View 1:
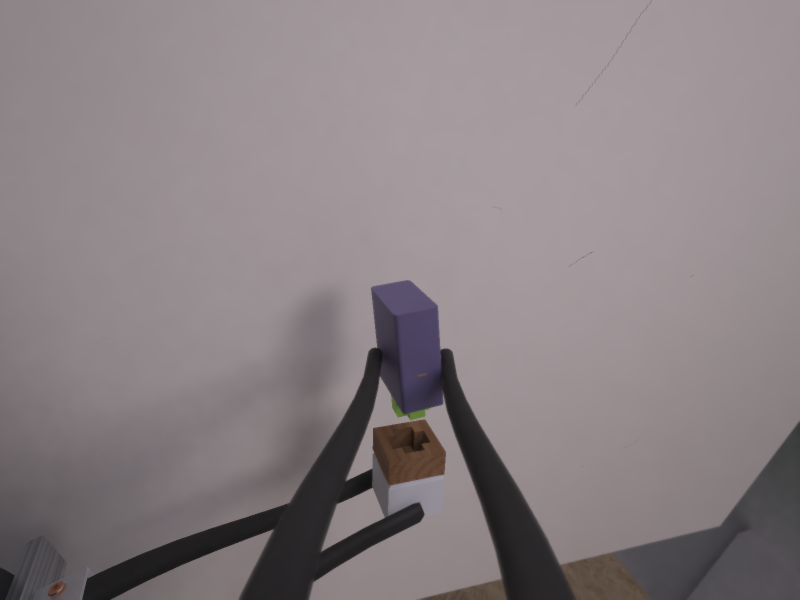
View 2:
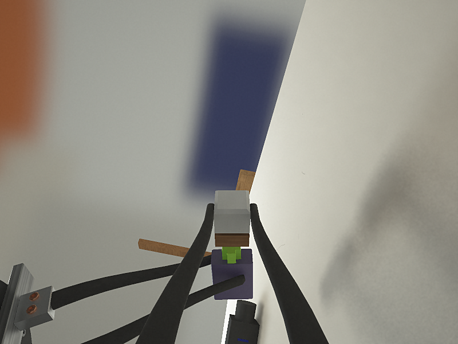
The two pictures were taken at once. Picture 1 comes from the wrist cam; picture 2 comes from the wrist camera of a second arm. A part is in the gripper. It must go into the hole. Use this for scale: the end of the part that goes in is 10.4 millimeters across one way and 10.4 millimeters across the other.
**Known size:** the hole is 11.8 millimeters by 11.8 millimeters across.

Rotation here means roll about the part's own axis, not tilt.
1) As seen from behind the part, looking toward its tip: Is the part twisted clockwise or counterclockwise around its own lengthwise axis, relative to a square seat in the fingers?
Counterclockwise
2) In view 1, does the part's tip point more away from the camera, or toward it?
Away
